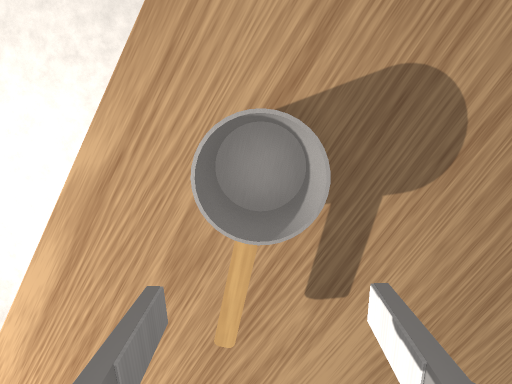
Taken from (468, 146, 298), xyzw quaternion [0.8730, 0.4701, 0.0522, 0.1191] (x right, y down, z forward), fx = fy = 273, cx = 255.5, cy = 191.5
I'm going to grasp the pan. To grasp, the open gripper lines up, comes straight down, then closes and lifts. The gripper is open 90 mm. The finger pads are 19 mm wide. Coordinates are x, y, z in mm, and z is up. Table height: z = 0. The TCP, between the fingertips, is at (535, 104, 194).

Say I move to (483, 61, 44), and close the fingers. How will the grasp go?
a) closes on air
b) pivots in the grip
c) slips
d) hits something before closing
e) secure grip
e

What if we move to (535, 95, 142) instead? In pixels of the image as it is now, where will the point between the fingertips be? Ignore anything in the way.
(253, 256)

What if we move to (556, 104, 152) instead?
(284, 284)

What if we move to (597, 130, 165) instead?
(362, 327)

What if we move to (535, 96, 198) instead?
(251, 318)

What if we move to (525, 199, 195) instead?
(464, 169)

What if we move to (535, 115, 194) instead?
(286, 292)

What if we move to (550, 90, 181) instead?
(259, 321)
